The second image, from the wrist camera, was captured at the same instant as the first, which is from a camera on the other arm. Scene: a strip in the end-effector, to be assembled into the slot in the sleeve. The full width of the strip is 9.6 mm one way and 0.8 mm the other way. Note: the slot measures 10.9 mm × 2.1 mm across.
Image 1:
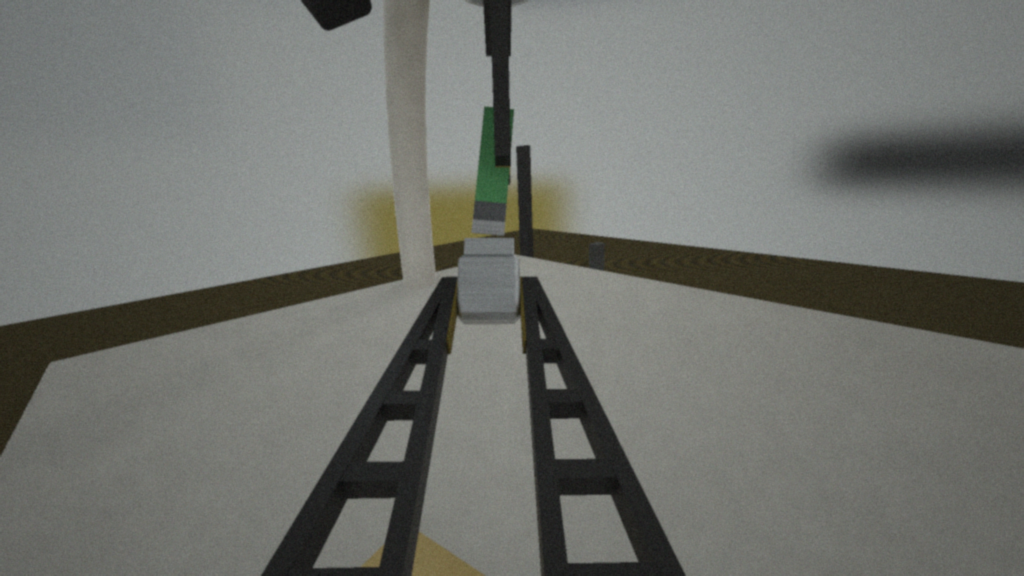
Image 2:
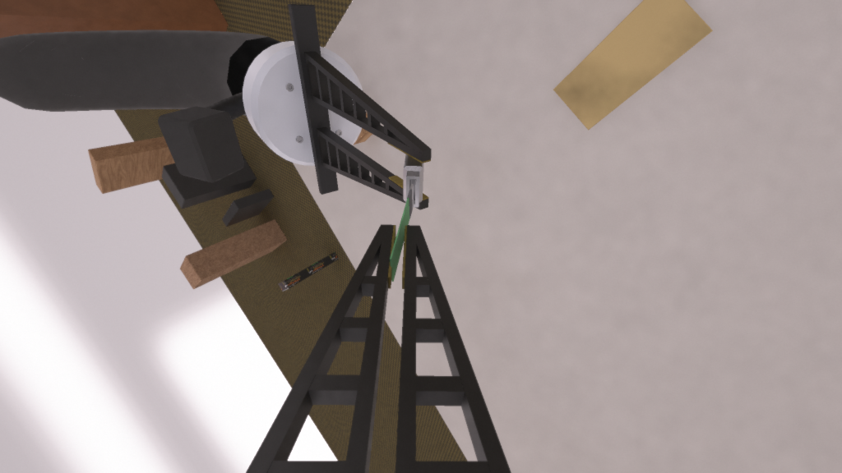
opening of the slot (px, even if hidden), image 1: [489, 242]
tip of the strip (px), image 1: [487, 233]
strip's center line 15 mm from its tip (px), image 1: [492, 187]
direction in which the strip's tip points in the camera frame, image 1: [-0.07, 0.97, -0.22]
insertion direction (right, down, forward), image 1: [0.01, 0.95, -0.33]
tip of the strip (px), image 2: [412, 194]
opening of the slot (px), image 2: [412, 192]
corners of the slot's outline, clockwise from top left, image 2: [410, 179], [415, 180], [414, 204], [409, 203]
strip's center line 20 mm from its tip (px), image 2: [404, 224]
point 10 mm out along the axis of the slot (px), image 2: [411, 204]
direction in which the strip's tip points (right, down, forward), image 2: [0.13, -0.64, 0.76]
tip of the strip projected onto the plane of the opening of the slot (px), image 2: [412, 191]
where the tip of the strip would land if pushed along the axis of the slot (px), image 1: [487, 242]

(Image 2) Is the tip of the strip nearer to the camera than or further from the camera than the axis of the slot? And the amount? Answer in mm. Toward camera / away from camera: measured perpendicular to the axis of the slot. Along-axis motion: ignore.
nearer, 1 mm

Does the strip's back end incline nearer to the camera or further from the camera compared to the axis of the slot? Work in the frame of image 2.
further

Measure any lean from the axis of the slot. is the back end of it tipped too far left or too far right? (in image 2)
left

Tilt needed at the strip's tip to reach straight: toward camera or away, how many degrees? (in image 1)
Toward, 6°

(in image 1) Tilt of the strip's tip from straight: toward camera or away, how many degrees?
Away, 6°
